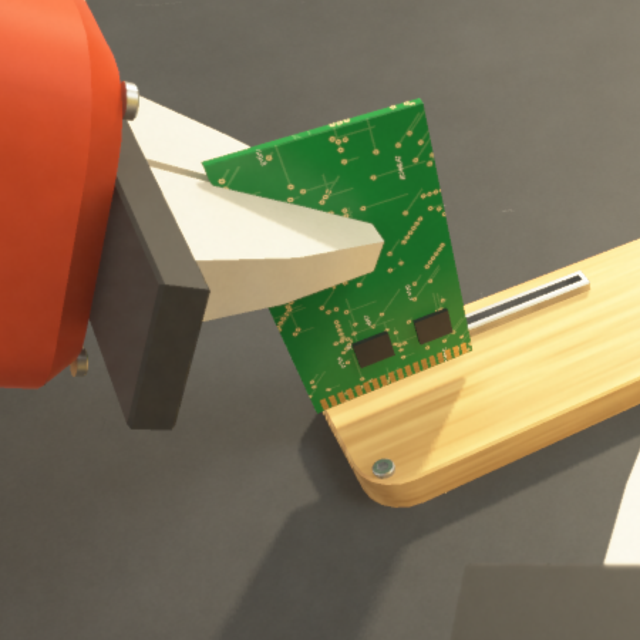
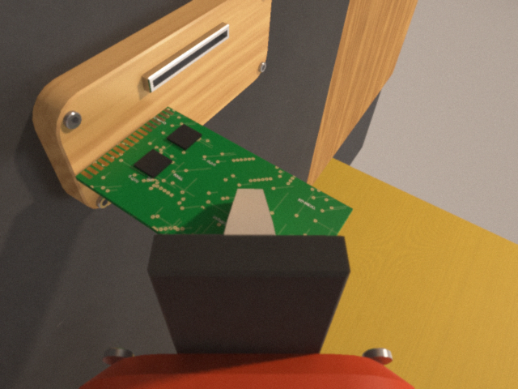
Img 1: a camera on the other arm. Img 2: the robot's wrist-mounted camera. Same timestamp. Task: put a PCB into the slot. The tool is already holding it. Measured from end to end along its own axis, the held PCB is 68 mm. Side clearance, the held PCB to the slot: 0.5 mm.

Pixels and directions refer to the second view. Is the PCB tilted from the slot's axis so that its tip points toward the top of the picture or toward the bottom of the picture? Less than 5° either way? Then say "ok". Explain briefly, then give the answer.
Tip at x=125, y=139
50 mm back along its center line: x=263, y=223
If it were straight, that would be at x=265, y=216
The difference has a component of 7.9 px toward the bottom of the picture
At about 3.69 px/mm, that's 7.9 / 3.69 = 2.1 mm
Its rear end leans asin(2.1 / 50) = 2° that way, so its tip points toward the top of the picture
=> ok
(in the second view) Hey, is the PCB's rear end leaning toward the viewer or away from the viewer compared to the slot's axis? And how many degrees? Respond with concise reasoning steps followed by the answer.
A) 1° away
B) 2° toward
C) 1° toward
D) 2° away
If it were straight, the PCB would be seen about 53° from end-on
It's seen about 55° from end-on
Its rear end leans 55 - 53 = 2° away from the viewer, so its tip points toward the viewer
=> D
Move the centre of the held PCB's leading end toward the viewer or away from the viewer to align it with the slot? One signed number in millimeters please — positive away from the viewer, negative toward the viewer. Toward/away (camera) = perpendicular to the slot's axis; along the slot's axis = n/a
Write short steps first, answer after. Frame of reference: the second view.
The second view: tip at x=125, y=139, slot at x=193, y=56
The first view: tip at x=396, y=379, slot at x=513, y=303
Let g be the gap along the axis, d the offset away from the second view's camera, and s the offset downward in the second view
s ≈ 32.9 mm
In the second view it looks -10.5 mm out along the axis: 0.83 g + 0.55 d - 0.08 s = -10.5
In the first view it looks -29.5 mm across the axis (right is positive): 0.89 d - 0.45 s = -29.5
Solving: g = 1.5 mm, d = -16.5 mm
=> 16.5
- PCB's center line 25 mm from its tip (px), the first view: x=372, y=305
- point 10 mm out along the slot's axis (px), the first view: x=508, y=273
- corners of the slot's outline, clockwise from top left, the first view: x=439, y=328, x=578, y=274, x=583, y=279, x=443, y=334
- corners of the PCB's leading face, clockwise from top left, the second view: x=74, y=175, x=167, y=106, x=167, y=109, x=76, y=179
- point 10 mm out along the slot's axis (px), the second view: x=217, y=67
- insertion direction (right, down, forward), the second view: [-0.84, -0.45, 0.30]
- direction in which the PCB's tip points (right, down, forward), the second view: [-0.83, -0.49, 0.26]
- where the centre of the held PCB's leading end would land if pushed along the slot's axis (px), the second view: x=122, y=138
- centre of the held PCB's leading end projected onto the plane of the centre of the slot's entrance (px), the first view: x=397, y=382
